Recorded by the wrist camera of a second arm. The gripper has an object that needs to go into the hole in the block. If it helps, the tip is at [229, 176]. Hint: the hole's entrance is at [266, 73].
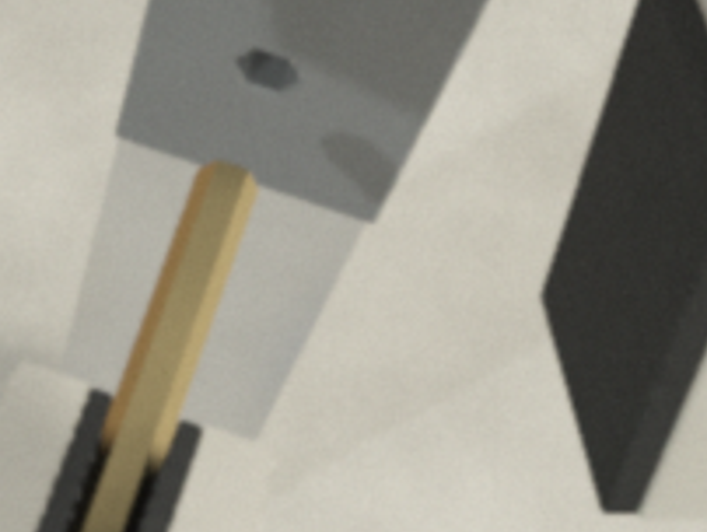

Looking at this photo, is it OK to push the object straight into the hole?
Yes. It's lined up and straight, so guide it straight in.
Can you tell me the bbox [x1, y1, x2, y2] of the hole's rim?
[235, 52, 298, 93]
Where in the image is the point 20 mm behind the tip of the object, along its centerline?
[169, 341]
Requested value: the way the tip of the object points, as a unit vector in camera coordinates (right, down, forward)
[0.35, -0.85, 0.39]
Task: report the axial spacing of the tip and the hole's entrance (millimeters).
13.3
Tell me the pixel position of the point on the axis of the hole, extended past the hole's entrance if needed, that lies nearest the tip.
[229, 176]
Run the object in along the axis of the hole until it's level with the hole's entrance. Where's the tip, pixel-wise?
[266, 73]
